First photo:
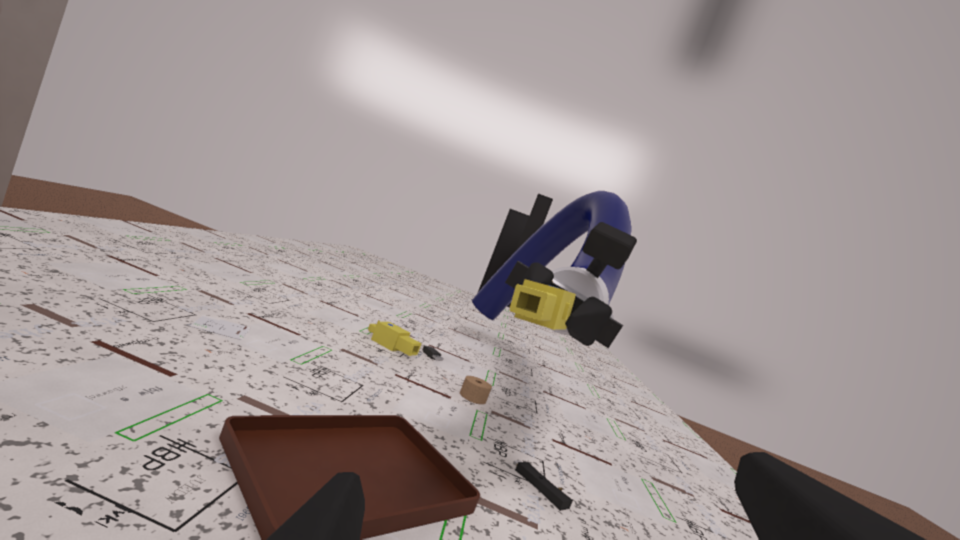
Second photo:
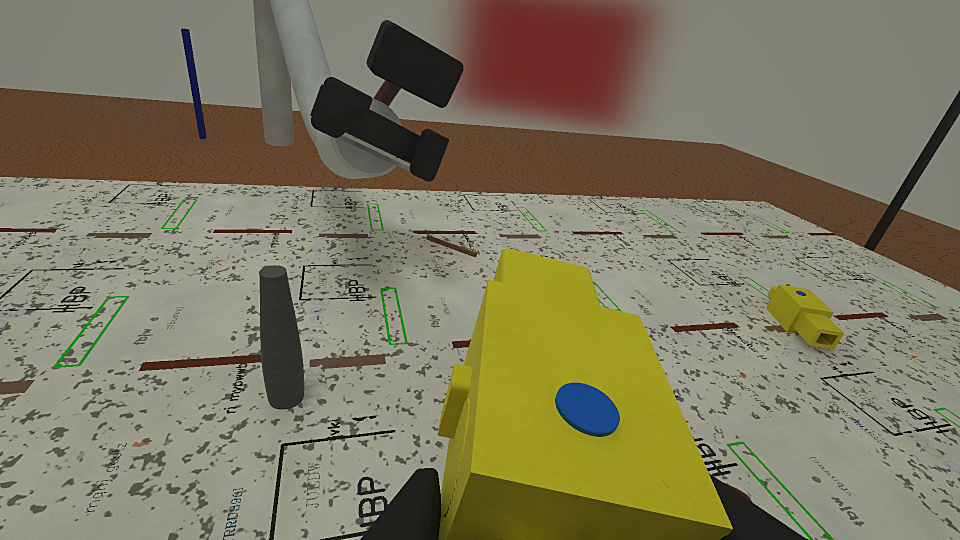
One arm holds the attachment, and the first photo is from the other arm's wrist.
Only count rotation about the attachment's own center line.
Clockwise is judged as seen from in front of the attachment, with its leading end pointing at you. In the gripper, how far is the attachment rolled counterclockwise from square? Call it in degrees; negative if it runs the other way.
+16

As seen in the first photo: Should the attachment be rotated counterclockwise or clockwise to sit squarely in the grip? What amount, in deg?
16 degrees clockwise

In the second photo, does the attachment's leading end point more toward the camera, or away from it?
away

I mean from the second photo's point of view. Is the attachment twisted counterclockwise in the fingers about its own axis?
no
